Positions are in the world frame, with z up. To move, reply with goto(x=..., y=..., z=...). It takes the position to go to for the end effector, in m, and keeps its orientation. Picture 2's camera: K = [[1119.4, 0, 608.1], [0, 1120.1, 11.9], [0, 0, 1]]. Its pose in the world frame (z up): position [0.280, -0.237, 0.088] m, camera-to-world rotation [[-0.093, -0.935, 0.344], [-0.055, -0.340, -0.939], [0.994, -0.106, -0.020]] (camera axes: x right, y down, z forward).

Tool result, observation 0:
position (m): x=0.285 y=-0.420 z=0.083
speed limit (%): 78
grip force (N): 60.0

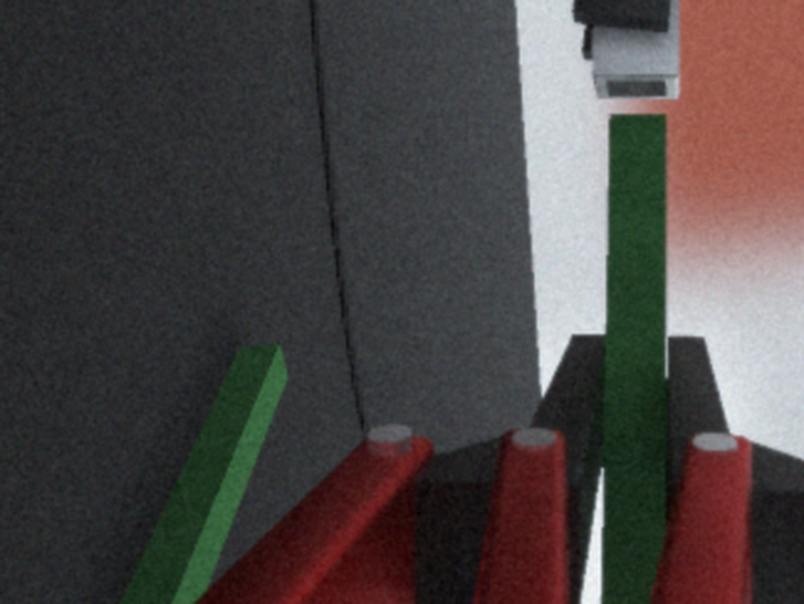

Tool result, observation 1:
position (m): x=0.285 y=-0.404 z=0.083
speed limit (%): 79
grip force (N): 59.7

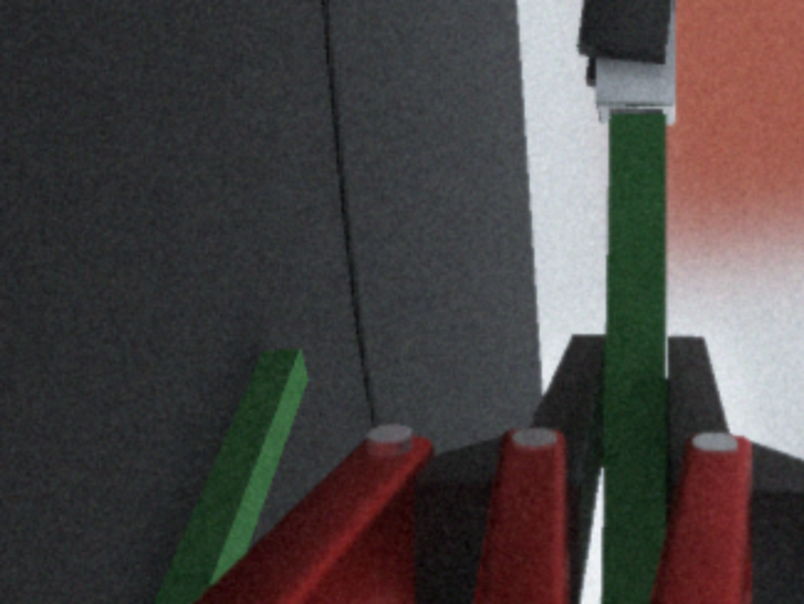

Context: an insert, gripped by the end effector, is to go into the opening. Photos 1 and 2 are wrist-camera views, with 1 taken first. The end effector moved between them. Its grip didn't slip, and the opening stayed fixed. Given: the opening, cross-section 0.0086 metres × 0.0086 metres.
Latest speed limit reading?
79%
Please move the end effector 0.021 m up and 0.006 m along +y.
goto(x=0.285, y=-0.398, z=0.104)
